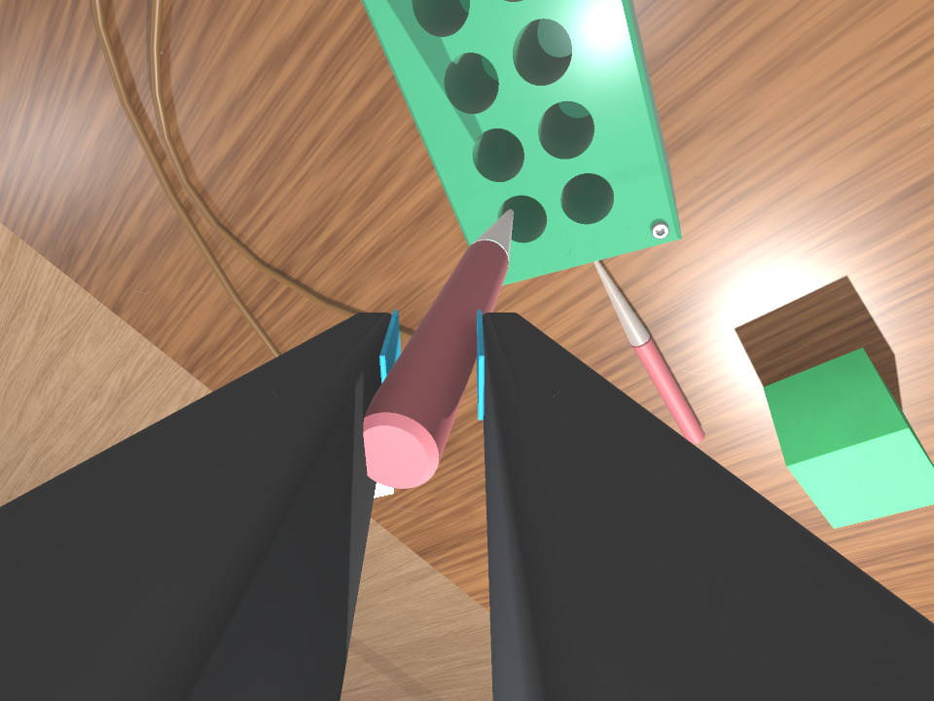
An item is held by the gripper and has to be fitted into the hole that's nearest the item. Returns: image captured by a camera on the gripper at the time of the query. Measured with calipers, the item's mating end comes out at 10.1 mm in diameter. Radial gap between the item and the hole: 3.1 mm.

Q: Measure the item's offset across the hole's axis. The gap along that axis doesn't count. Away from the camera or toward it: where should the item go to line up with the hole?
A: Away from it

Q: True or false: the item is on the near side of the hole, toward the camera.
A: True

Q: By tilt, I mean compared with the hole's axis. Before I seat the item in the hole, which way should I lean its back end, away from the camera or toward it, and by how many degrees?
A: Away from the camera, by 10 degrees.

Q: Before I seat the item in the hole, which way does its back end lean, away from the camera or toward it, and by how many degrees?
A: Toward the camera, by 10 degrees.

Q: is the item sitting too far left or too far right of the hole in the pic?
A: too far left

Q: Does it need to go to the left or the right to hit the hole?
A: right

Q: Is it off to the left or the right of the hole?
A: left
